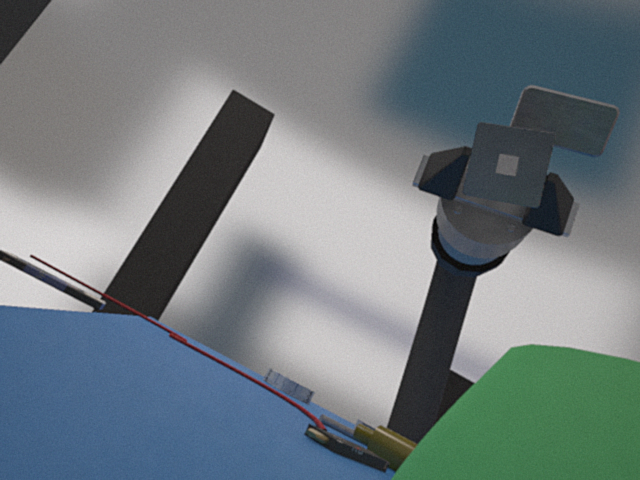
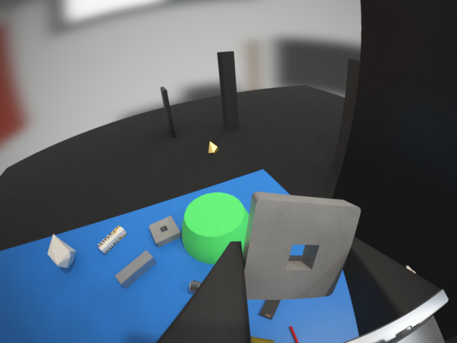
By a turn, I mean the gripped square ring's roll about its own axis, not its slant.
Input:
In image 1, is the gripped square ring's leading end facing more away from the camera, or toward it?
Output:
toward

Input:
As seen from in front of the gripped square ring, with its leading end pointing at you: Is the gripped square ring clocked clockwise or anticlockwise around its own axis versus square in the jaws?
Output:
anticlockwise
